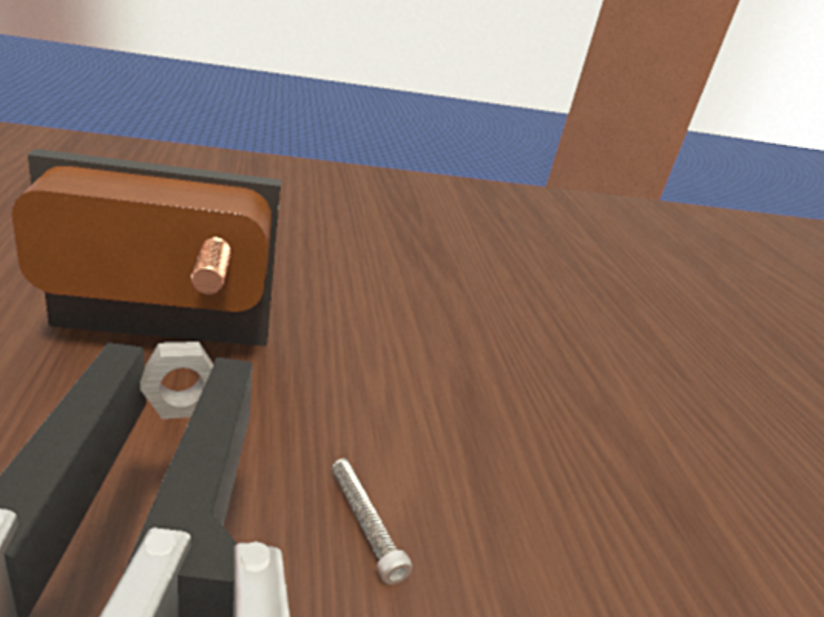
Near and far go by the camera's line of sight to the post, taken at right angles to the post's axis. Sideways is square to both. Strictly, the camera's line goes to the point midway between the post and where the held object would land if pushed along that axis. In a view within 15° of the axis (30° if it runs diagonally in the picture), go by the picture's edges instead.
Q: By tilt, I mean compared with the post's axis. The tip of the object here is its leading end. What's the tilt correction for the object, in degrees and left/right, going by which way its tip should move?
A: 11° right

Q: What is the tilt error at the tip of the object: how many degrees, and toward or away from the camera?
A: 15° away from the camera
